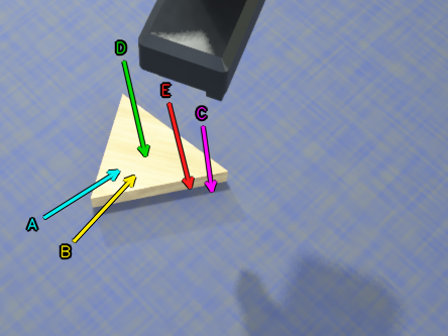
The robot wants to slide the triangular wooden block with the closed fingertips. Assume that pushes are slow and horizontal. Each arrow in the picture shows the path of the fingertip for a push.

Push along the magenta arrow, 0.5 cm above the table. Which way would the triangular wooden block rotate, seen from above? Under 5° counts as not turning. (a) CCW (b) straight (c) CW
c
